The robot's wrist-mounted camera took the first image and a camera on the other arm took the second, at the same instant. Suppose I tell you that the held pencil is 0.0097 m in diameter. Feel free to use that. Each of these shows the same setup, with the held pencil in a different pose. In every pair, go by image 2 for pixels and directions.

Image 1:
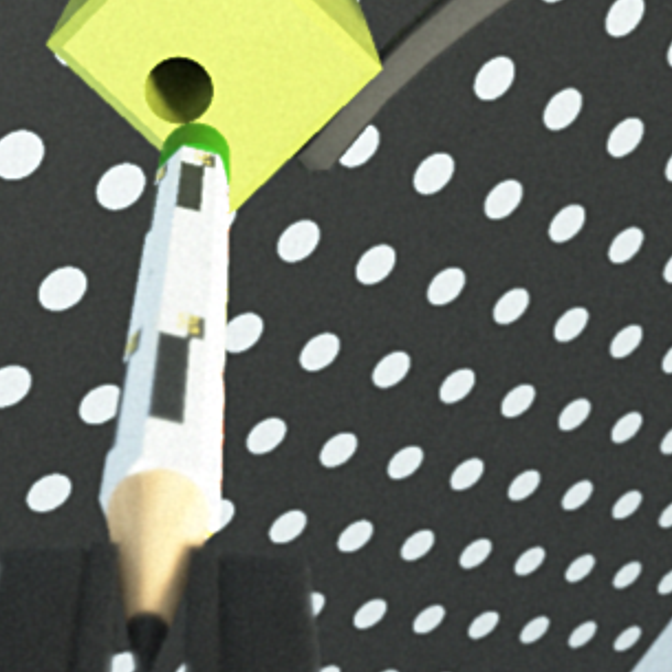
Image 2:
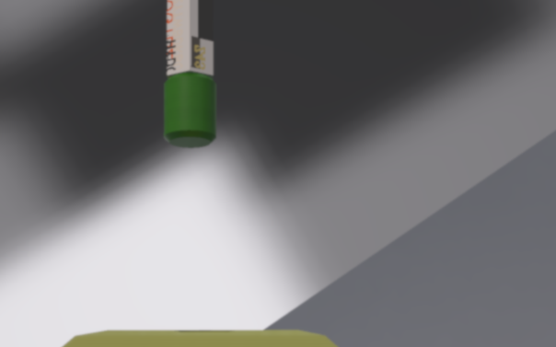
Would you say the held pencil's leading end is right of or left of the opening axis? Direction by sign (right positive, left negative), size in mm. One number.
-2.7
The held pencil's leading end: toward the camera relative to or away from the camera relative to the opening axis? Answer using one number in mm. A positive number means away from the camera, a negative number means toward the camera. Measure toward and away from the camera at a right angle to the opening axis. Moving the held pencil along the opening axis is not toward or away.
-2.6
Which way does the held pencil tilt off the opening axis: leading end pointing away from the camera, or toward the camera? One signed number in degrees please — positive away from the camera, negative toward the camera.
0
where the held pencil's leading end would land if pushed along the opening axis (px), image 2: (189, 331)
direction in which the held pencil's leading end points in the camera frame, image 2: [0.00, 1.00, -0.07]

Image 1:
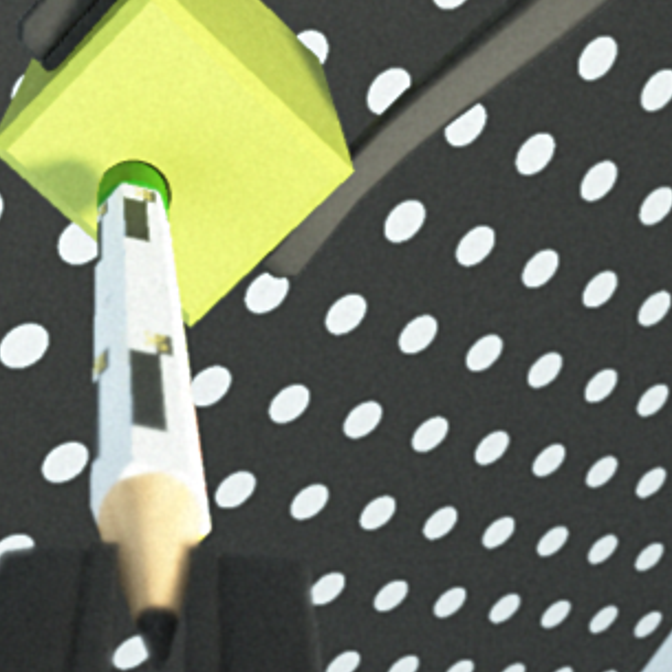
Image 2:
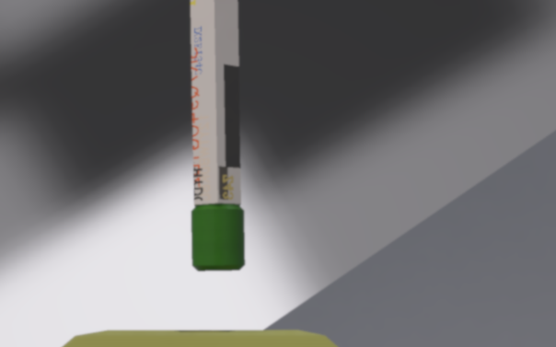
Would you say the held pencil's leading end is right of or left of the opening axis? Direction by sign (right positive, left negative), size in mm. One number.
+2.5
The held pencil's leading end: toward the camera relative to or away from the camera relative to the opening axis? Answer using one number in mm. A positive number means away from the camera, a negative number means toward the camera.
-3.0
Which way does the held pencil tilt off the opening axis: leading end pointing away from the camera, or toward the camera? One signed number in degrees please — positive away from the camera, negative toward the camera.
+4
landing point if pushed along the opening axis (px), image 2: (218, 331)
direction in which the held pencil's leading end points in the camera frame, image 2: [0.02, 1.00, 0.00]

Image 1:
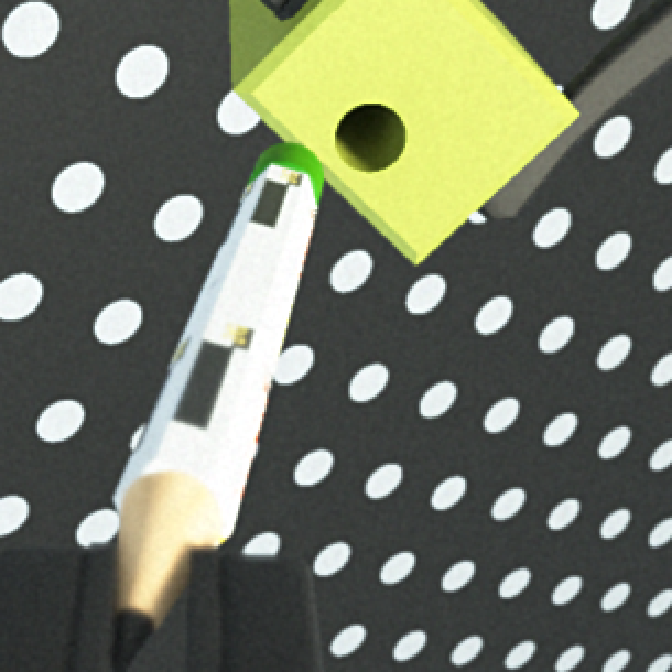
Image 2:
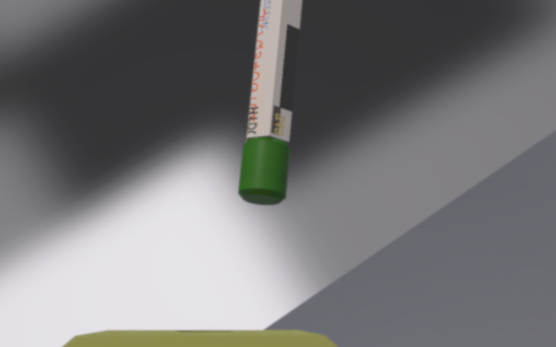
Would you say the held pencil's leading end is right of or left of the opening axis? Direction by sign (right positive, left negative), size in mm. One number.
+10.9
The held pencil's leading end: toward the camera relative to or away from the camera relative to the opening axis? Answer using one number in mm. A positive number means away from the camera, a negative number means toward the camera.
+8.4
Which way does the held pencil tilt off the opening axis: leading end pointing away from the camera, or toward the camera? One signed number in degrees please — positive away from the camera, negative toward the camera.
-5
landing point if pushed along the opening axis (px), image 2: (262, 329)
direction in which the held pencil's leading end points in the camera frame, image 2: [-0.11, 0.98, -0.16]
